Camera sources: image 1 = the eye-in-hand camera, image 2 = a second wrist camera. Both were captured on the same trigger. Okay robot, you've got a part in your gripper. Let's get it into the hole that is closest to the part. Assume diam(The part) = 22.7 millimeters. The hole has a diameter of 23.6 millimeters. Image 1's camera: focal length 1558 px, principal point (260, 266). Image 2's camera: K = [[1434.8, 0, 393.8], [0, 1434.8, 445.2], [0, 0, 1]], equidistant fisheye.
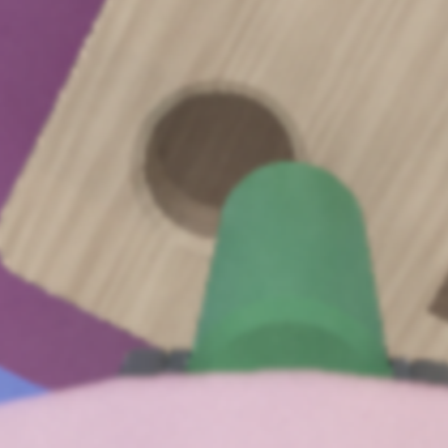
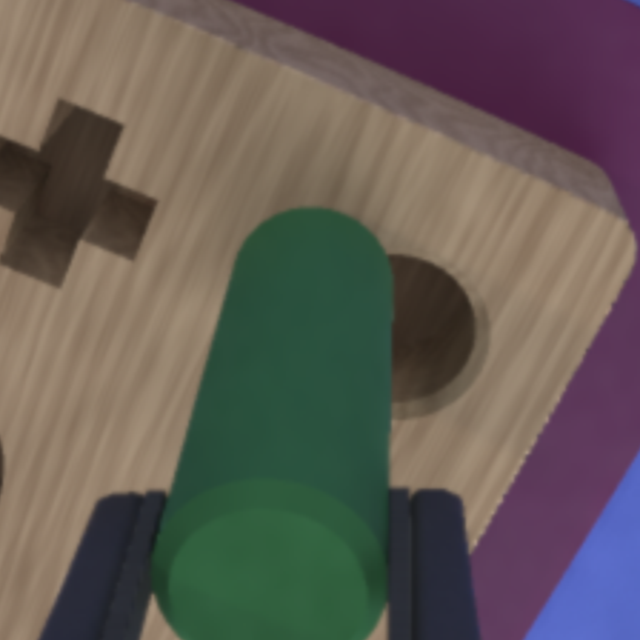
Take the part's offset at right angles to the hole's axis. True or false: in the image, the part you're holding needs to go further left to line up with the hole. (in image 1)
True
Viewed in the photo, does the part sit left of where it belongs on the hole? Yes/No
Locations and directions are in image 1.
No
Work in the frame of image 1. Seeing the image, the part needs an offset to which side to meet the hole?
The left
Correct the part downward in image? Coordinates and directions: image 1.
No
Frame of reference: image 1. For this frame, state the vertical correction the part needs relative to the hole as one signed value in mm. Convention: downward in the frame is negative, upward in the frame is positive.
+10 mm
